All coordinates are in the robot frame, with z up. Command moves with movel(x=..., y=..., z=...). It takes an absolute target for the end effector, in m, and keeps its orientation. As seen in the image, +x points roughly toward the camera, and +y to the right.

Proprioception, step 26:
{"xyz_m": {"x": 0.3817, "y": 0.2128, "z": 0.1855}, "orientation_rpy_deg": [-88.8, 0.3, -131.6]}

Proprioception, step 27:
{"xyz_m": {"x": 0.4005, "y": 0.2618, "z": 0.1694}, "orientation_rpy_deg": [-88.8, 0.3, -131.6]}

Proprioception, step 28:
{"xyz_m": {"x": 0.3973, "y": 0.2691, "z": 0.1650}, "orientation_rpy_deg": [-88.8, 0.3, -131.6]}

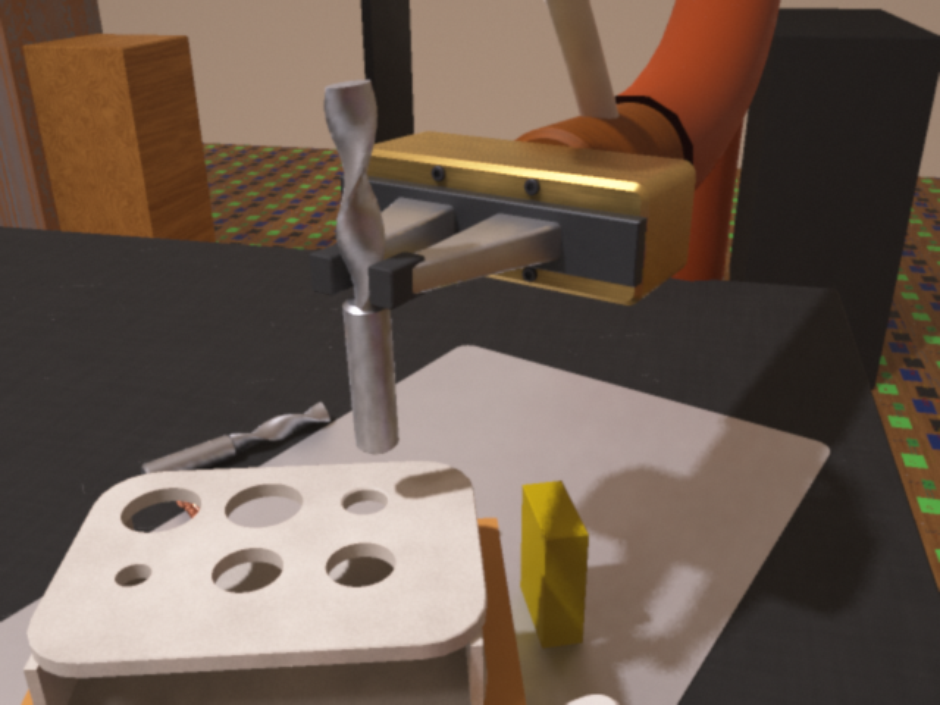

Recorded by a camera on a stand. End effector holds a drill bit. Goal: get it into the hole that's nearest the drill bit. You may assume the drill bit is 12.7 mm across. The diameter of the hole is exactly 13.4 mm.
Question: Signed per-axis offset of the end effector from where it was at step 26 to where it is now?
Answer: {"x": 0.0156, "y": 0.0563, "z": -0.0205}

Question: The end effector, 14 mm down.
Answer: movel(x=0.3973, y=0.2691, z=0.1510)
